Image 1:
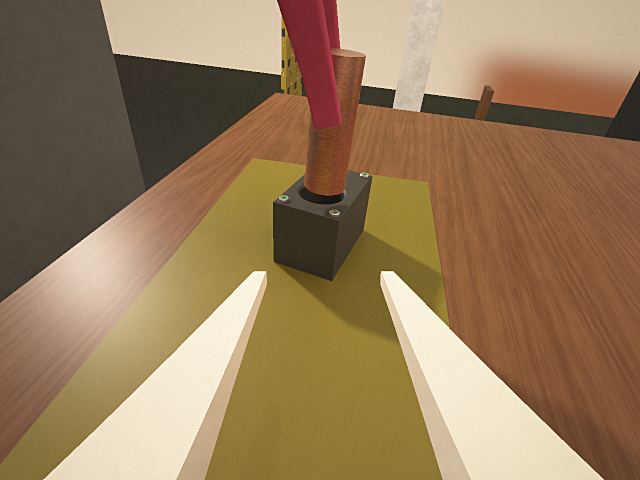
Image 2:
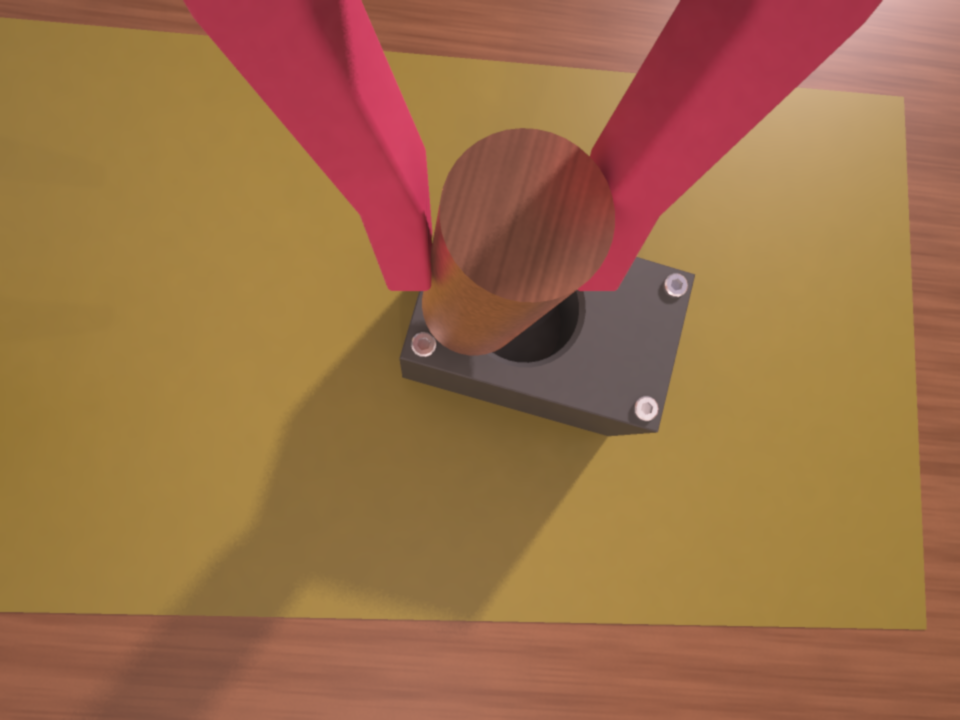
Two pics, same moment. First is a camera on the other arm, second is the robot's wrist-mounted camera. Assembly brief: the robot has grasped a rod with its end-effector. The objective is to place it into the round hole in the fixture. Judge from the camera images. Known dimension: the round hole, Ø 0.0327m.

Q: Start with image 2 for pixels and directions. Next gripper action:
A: Move the rod 15.8 mm to the right and 2.6 mm toward the top of the picture. Then push it straight in.
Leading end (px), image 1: (324, 185)
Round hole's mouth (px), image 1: (322, 192)
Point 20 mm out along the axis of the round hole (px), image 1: (324, 166)
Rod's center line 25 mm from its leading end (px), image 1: (329, 149)
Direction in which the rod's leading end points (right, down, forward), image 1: [-0.11, 0.81, 0.58]
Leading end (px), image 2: (473, 304)
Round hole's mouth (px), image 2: (524, 305)
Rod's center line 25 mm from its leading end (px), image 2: (485, 285)
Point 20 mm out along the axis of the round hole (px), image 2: (536, 290)
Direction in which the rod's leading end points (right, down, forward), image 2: [-0.11, 0.09, 0.99]
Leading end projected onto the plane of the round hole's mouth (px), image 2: (469, 313)
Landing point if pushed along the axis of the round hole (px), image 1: (323, 202)
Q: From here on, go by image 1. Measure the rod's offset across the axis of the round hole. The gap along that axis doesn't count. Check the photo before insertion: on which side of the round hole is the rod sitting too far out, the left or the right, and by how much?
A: The right, 1.3 mm
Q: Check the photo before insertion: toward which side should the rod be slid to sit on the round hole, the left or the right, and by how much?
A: The left, 1.3 mm
